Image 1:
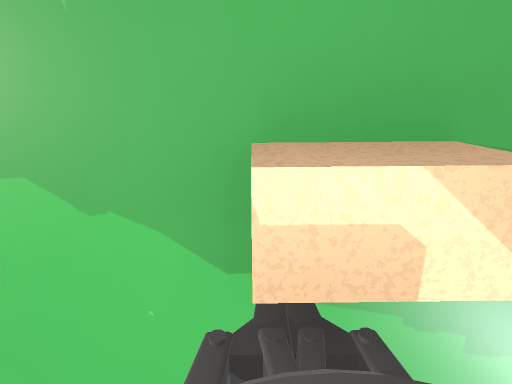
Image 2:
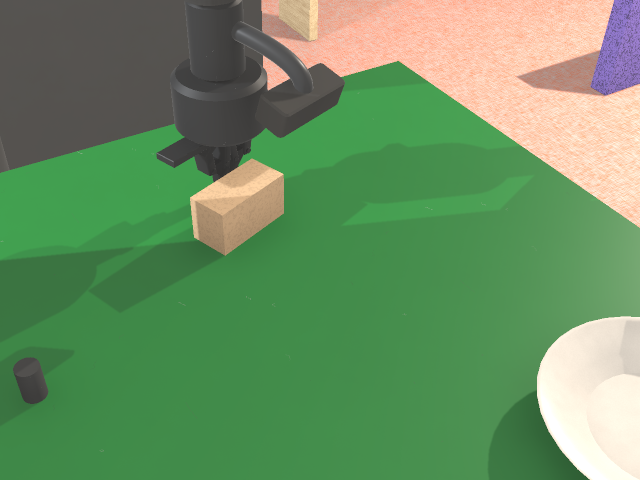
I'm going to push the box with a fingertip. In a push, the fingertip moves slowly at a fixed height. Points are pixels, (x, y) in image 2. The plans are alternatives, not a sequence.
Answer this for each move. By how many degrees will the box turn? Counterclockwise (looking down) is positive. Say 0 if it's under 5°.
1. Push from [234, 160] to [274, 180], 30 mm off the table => -38
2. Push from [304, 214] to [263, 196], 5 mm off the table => 40
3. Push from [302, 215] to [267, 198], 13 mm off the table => 24
